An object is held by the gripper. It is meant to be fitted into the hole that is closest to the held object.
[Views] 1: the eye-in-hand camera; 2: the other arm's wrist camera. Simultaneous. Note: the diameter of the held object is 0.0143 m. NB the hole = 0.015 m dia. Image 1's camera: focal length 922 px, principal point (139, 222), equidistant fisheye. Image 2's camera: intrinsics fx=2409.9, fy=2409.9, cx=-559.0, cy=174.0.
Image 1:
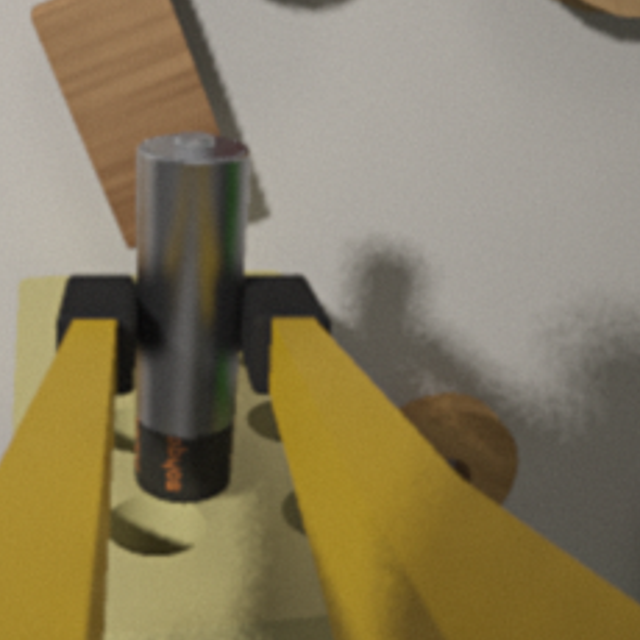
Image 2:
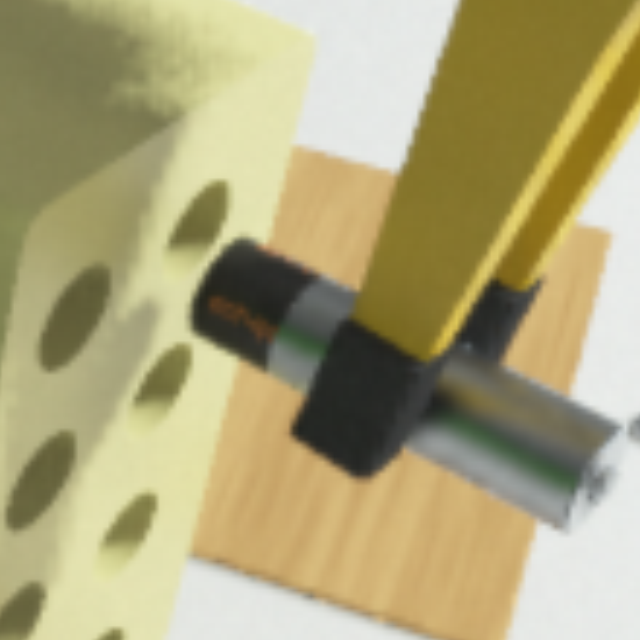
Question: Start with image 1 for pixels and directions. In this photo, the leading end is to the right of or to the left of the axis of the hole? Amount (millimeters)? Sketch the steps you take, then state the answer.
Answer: Leading end at (182, 477), hole at (155, 524)
Gap along the axis ≈ 6.5 mm
Pushed straight in, it lands at (181, 511)
Its miss has a component of 25.3 px to the right
Scale that way ≈ 6.7 px/mm
Offset = 25.3 / 6.7 = 3.8 mm
=> Right, 3.8 mm
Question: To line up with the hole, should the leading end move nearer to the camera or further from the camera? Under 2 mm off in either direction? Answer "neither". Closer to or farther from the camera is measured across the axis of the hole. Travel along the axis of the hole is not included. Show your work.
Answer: Image 1: leading end at (182, 477), hole at (155, 524)
Image 2: leading end at (218, 284), hole at (197, 231)
Let g be the gap along the axis, d the offset away from image 1's camera, and s the offset to the right in image 1
s ≈ 3.8 mm
In image 1 it looks 7.1 mm out along the axis: 0.78 g + 0.62 d - 0.01 s = 7.1
In image 2 it looks 4.8 mm across the axis (down is positive): 0.88 d + 0.47 s = 4.8
Solving: g = 6.4 mm, d = 3.4 mm
=> Nearer
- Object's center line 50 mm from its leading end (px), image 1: (194, 146)
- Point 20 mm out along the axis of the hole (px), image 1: (158, 410)
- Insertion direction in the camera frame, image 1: [-0.01, 0.94, 0.34]
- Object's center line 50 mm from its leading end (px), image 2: (598, 481)
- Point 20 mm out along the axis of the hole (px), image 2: (336, 302)
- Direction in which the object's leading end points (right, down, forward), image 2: [-0.68, -0.42, 0.60]
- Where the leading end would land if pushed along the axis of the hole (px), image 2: (174, 262)
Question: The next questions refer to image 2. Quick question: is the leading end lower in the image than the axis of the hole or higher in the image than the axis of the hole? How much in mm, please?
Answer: Lower, 4.8 mm
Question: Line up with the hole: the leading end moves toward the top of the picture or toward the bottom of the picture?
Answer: Up
